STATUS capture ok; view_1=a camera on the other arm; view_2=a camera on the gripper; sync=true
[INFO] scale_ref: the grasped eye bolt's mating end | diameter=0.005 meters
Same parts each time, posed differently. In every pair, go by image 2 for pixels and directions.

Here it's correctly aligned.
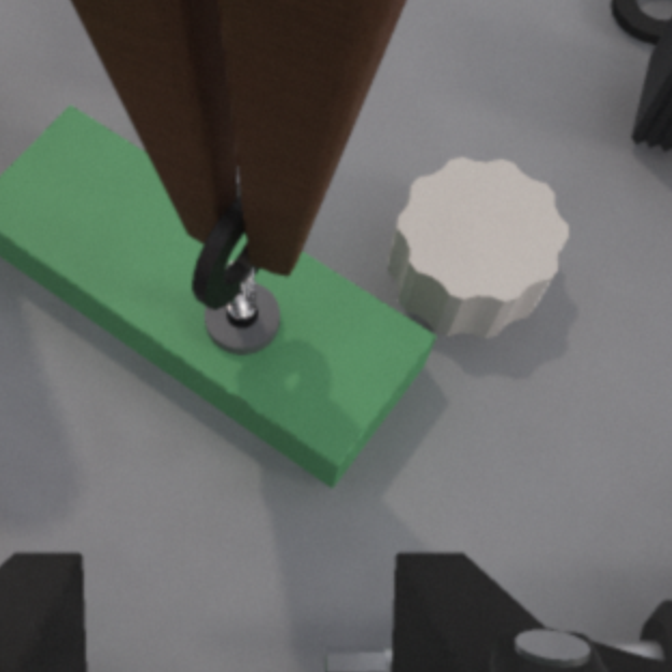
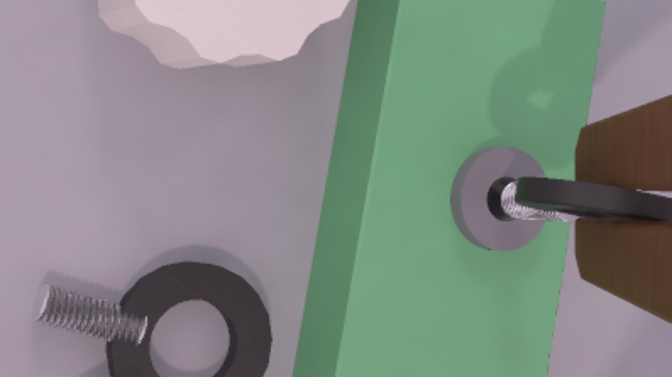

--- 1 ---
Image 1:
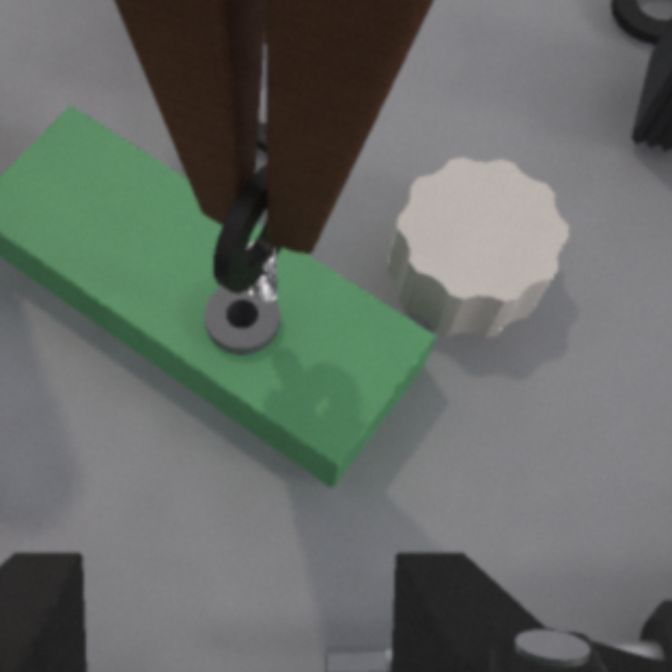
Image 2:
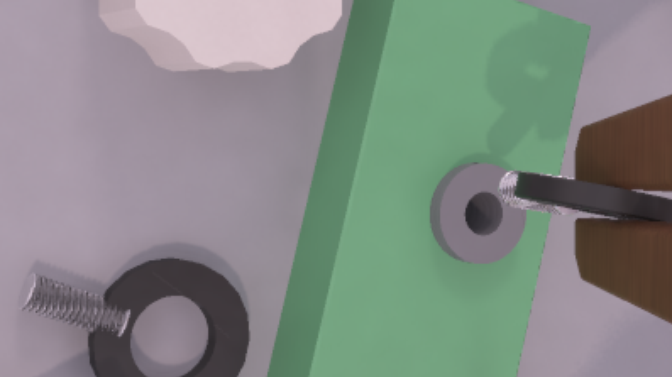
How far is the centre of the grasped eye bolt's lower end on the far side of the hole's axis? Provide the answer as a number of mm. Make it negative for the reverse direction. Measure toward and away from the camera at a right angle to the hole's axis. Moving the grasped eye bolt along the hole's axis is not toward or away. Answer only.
-1.4

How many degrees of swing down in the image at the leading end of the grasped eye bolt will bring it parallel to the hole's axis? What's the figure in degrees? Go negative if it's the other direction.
+2

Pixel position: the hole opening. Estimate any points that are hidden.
(484, 213)

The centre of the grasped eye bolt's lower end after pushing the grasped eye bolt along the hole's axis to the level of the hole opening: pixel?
(477, 185)

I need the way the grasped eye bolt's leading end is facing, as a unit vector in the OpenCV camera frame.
[-0.52, -0.05, 0.85]
